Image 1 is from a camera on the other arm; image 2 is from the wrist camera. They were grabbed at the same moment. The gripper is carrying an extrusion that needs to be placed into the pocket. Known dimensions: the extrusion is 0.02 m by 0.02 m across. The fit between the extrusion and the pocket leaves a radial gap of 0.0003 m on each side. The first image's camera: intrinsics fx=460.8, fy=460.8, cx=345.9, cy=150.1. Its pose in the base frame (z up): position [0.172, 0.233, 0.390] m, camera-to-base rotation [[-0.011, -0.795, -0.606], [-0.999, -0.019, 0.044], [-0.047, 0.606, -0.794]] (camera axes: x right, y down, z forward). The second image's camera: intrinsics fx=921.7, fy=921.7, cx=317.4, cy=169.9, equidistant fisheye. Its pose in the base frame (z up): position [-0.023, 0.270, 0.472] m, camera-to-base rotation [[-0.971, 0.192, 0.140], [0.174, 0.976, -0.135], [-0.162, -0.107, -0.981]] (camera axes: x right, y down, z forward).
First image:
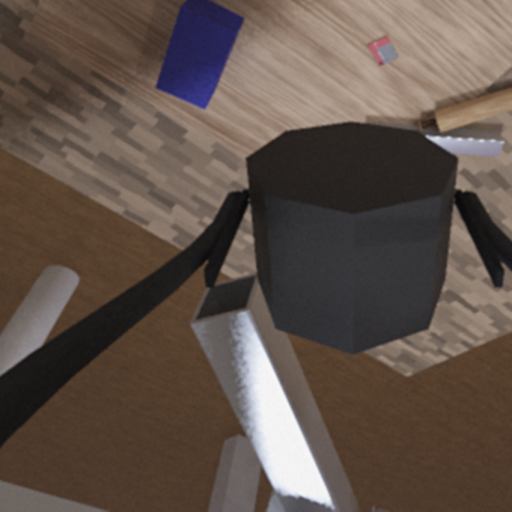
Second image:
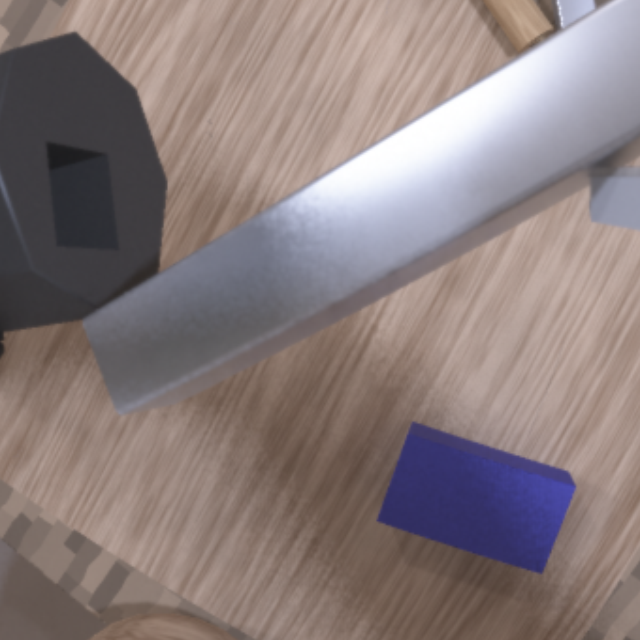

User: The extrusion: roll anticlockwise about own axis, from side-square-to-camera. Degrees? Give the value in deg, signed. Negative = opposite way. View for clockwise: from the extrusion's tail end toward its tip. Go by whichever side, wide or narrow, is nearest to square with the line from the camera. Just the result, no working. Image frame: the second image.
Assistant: -13
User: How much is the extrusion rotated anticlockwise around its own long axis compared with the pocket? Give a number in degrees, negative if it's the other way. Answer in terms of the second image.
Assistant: 0
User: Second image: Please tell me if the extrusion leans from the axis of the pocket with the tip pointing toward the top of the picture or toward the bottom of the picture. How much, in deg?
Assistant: down, 17°
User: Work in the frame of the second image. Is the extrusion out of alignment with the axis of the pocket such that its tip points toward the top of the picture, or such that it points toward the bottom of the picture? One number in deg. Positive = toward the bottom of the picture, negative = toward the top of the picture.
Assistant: 17
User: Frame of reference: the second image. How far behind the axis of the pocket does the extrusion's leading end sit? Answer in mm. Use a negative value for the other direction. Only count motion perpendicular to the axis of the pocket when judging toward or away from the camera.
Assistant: -2.2
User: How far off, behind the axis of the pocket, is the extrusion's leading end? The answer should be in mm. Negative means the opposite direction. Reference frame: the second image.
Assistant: -2.2
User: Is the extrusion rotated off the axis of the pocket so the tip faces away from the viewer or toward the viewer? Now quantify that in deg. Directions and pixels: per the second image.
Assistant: away, 2°
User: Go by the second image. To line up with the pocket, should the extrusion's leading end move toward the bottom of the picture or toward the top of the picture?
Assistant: up
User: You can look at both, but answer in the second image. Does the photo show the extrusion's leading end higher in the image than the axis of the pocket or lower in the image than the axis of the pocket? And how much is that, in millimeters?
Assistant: lower, 33.8 mm
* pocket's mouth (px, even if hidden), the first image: (331, 287)
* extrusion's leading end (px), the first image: (227, 296)
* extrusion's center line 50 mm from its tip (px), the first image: (278, 408)
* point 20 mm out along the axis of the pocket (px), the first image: (332, 335)
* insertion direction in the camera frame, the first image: [0.00, -0.92, -0.40]
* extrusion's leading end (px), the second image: (131, 362)
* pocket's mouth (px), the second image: (83, 197)
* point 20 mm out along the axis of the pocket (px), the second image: (165, 176)
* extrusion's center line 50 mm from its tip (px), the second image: (338, 247)
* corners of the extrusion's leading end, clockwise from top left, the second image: (80, 317), (144, 313), (180, 402), (117, 416)
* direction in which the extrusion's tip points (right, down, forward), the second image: [-0.80, 0.49, 0.36]
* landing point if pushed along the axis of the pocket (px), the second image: (110, 365)
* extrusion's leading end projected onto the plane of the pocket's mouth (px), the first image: (225, 283)
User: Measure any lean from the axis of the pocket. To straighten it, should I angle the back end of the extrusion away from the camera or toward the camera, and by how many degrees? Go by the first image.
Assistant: Away from the camera, 7 degrees
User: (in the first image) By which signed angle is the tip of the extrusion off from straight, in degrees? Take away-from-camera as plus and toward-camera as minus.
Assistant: +7°
